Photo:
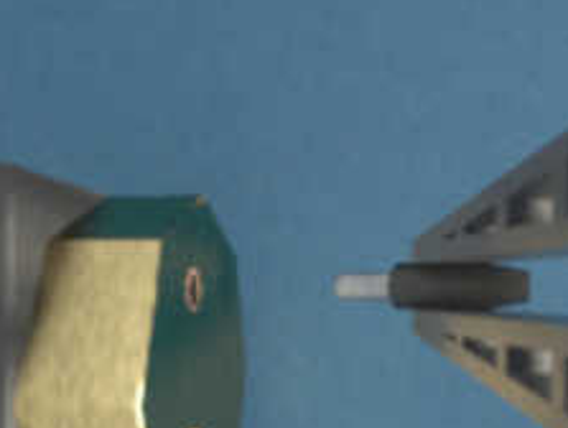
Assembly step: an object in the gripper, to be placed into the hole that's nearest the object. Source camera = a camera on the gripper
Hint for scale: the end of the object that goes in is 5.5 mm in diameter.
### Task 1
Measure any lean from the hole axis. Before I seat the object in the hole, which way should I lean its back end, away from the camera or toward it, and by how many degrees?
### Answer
Away from the camera, by 12 degrees.
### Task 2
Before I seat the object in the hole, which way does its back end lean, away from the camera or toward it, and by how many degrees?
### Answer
Toward the camera, by 12 degrees.
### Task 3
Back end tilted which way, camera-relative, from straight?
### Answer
Toward the camera.
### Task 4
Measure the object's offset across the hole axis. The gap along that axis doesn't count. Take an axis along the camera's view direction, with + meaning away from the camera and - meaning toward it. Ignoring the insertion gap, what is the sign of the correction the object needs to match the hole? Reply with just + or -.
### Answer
-
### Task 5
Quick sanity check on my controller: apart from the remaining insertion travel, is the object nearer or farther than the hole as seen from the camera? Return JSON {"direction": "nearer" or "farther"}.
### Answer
{"direction": "farther"}
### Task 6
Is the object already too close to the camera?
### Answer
No
